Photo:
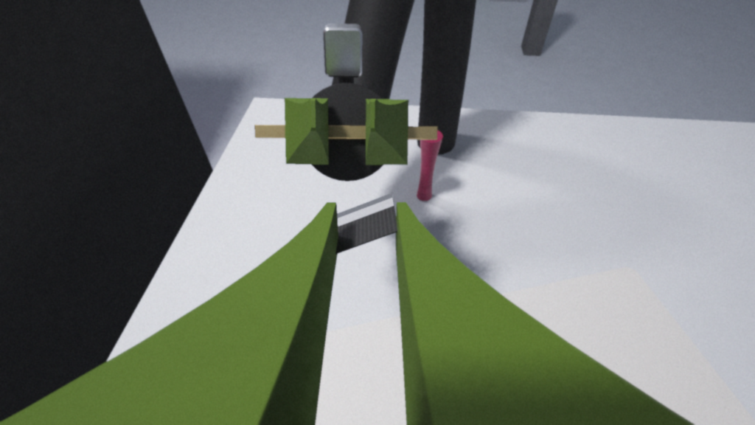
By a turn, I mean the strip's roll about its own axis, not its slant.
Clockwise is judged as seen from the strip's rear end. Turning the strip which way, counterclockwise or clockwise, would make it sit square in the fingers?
Clockwise

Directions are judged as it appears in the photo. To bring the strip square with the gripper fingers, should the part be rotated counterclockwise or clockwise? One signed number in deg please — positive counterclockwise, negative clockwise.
-22

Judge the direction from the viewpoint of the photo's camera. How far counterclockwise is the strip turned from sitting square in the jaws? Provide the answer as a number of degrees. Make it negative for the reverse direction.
+22
